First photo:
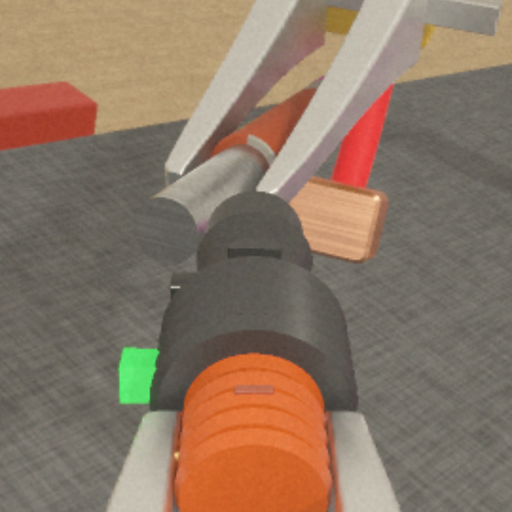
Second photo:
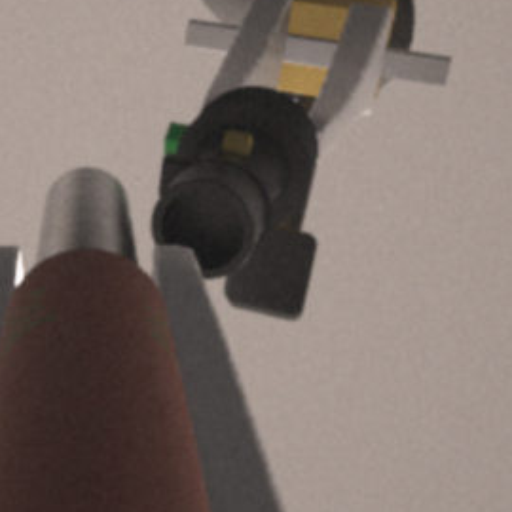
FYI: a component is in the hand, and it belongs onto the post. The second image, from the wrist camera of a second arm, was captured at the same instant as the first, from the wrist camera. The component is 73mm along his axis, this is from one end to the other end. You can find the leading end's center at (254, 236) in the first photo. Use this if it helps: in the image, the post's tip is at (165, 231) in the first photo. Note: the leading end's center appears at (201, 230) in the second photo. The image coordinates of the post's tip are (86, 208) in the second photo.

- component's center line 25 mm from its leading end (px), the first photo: (254, 301)
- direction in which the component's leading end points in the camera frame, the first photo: [-0.02, -0.54, 0.84]
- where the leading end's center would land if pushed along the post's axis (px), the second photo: (204, 238)

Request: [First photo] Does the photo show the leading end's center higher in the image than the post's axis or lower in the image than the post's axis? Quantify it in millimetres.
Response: 2.5 mm higher

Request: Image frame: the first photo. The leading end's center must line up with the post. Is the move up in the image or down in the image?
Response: down

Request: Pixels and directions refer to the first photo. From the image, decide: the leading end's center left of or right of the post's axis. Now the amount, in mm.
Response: 20.0 mm right
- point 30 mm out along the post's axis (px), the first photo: (91, 287)
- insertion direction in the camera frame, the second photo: [0.00, 0.27, -0.96]
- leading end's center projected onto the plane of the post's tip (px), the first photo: (261, 229)

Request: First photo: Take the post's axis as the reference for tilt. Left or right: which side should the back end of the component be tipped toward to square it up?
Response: Left

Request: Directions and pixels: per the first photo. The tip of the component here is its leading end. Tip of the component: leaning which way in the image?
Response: Left
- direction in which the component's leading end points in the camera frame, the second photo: [-0.34, 0.30, -0.89]
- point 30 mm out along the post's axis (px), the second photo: (86, 163)
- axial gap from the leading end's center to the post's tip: 3.9 mm

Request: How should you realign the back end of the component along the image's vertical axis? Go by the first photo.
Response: Tilt it up
